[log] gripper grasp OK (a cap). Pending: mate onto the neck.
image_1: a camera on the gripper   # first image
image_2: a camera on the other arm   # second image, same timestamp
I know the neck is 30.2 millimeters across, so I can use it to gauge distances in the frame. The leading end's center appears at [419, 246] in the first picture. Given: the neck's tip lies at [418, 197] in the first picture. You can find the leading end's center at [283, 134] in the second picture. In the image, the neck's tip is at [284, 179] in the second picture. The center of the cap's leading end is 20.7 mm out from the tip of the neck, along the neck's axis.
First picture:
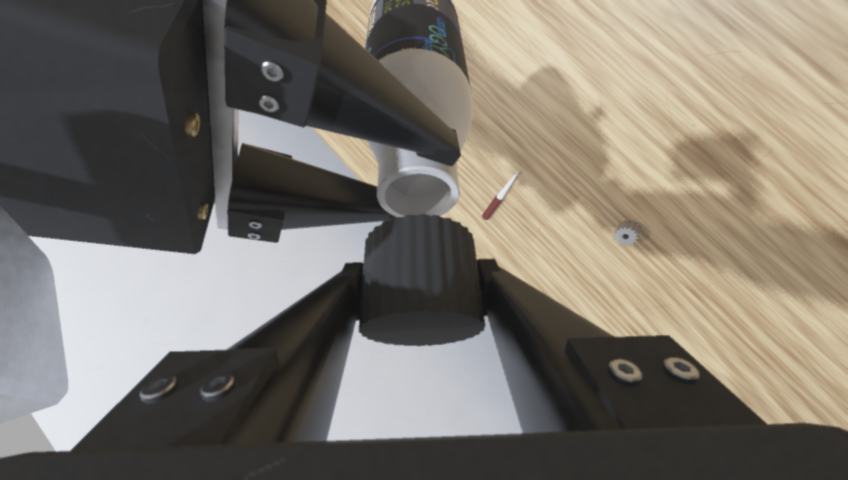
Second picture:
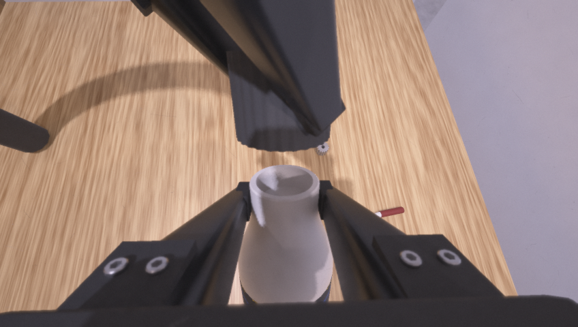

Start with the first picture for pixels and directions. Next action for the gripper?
It's lined up and straight, so push it straight on.

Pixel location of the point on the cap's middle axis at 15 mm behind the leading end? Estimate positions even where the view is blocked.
[421, 288]

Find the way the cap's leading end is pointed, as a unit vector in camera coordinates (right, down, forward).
[-0.03, -0.86, 0.51]

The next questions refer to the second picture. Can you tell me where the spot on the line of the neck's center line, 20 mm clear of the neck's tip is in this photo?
[283, 135]

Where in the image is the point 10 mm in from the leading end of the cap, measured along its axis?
[283, 107]

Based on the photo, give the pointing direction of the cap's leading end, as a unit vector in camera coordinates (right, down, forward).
[0.00, 0.89, 0.46]

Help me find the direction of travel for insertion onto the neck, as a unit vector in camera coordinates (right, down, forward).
[0.00, 0.89, 0.46]

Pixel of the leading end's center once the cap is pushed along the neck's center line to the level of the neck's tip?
[284, 179]

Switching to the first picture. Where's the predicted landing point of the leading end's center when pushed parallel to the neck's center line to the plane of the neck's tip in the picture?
[418, 197]

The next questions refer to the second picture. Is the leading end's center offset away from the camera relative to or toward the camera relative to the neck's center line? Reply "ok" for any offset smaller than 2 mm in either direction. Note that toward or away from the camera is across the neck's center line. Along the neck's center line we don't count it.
ok
